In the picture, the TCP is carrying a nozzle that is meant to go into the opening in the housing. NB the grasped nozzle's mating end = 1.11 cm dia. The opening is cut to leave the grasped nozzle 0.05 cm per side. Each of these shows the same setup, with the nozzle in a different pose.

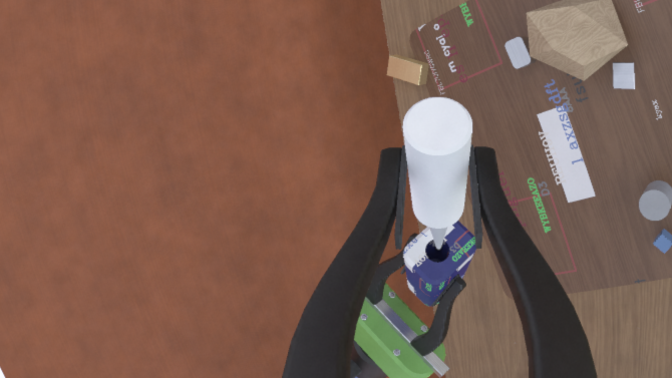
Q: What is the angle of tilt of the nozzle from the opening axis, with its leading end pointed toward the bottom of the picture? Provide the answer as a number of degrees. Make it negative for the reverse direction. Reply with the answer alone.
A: 5

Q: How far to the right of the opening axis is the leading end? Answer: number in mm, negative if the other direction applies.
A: 0

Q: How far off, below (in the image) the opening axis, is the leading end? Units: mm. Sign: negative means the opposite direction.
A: 4

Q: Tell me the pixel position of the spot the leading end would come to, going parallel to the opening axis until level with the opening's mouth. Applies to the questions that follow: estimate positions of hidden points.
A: (436,258)

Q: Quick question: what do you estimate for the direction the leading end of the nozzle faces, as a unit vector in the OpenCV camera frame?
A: [0.01, 0.46, 0.89]

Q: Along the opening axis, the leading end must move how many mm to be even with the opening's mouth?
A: Can't tell exactly from nearly end-on: about 3 to 29 mm. A side view would settle it.

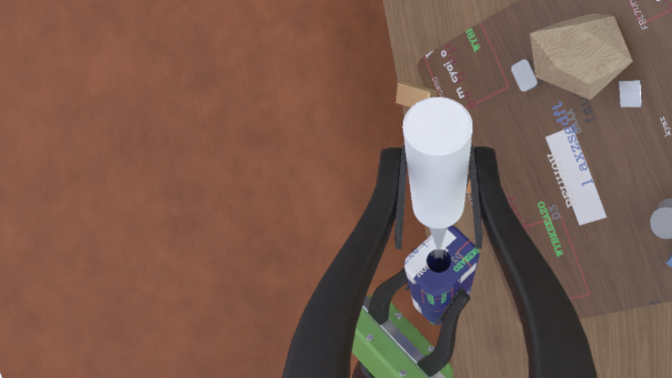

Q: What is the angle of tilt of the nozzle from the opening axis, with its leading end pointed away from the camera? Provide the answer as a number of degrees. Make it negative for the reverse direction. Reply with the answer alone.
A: 0

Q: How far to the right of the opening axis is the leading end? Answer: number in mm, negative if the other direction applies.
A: 0

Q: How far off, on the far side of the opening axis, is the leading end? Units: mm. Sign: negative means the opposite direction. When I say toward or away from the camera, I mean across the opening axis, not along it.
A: 0

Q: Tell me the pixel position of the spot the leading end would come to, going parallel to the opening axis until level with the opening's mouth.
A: (438,260)

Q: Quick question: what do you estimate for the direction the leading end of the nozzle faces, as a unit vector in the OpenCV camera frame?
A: [0.01, 0.46, 0.89]

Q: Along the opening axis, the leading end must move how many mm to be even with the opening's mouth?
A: 22 mm

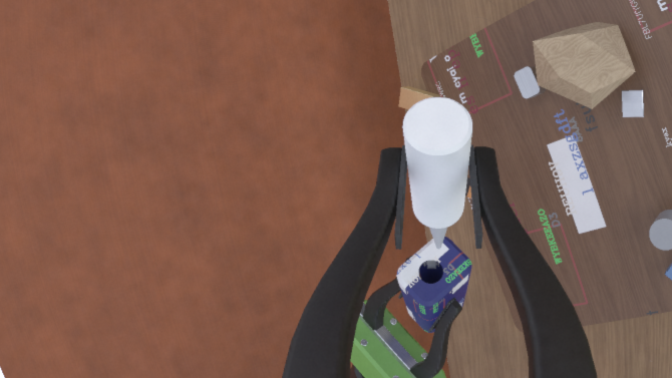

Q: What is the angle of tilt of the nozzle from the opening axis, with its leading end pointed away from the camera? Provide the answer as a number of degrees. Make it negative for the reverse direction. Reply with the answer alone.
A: 0

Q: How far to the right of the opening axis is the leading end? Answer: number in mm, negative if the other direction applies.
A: 4

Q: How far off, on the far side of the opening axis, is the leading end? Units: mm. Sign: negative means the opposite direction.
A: 5

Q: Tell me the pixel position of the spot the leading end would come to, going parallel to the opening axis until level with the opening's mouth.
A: (438,262)

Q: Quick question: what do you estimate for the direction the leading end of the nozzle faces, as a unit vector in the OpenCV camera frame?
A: [0.01, 0.46, 0.89]

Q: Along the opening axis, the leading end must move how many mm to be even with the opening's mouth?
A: 25 mm

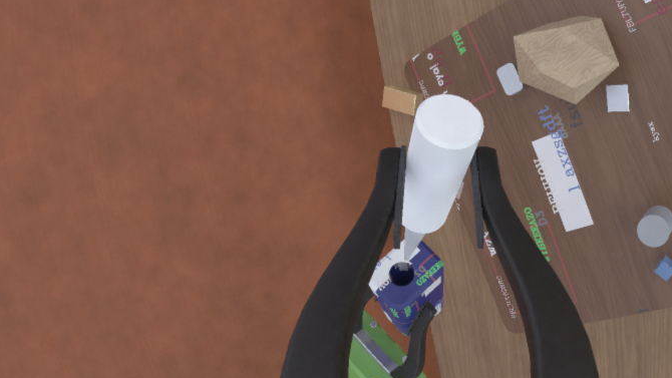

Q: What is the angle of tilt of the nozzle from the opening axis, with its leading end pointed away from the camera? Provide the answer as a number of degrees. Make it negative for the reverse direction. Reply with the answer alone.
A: -2

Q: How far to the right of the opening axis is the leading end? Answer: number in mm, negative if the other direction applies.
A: 4

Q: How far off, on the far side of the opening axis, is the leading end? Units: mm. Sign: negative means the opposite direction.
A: 1

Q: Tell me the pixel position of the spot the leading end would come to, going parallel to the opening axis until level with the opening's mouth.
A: (409,270)

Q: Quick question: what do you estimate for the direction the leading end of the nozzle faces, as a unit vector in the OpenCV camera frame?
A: [-0.16, 0.52, 0.84]

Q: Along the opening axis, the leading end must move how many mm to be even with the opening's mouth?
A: 19 mm

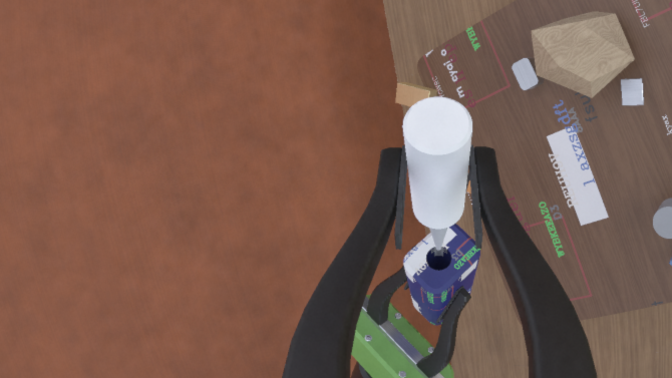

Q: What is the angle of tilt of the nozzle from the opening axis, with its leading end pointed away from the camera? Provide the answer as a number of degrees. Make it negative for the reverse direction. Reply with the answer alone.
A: 0

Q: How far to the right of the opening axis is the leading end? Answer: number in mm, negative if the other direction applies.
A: 0

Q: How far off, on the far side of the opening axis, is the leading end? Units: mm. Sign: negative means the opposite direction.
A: 0

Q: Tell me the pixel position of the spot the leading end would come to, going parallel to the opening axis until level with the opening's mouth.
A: (438,258)

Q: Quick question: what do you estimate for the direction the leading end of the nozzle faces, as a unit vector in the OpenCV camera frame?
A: [0.01, 0.47, 0.88]

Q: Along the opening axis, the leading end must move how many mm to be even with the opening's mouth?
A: 15 mm

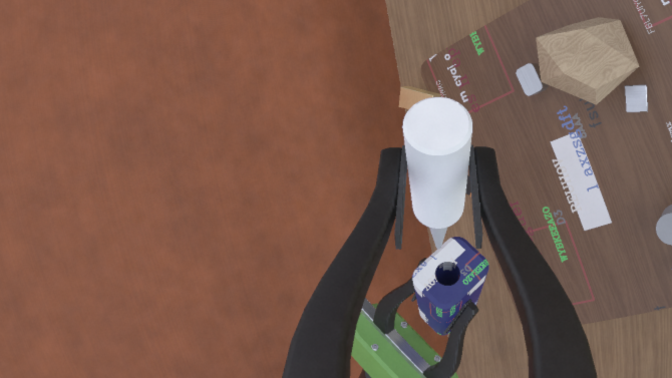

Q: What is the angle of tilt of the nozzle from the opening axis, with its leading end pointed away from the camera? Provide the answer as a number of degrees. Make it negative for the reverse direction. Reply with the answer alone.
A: 0

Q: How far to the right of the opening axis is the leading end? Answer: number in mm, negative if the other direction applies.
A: -4

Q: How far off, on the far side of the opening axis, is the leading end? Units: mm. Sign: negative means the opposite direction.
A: 7

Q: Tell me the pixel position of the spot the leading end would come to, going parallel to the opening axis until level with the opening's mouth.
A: (438,259)

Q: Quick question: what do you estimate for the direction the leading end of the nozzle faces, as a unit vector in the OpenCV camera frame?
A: [0.01, 0.46, 0.89]

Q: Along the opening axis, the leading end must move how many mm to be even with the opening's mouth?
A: 20 mm

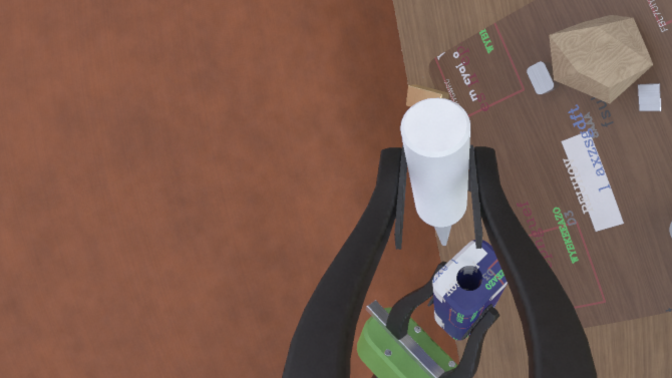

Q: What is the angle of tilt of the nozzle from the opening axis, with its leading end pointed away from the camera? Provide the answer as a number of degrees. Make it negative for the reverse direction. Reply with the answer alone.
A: 1

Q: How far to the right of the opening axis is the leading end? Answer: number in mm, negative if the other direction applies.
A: -13

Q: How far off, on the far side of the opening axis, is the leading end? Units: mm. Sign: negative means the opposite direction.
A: 12

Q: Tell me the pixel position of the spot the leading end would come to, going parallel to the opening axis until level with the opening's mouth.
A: (444,250)

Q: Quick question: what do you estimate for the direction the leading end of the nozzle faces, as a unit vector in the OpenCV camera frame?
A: [0.04, 0.44, 0.89]

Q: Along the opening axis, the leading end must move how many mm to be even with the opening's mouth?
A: 11 mm

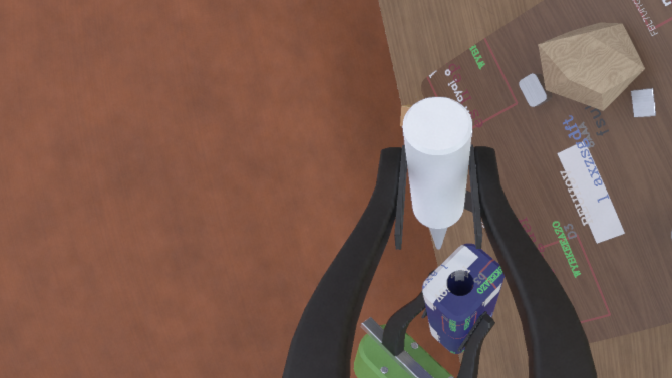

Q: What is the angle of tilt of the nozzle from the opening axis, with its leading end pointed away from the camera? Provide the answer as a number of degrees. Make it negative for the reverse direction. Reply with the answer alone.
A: 3

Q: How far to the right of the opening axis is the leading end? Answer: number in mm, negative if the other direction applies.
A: -9

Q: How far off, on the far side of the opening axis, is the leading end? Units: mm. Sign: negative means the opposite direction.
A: 16

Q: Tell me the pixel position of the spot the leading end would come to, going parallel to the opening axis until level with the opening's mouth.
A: (438,250)

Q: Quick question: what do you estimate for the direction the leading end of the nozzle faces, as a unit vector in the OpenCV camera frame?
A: [0.01, 0.46, 0.89]

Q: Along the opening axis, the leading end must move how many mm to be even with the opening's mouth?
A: 4 mm
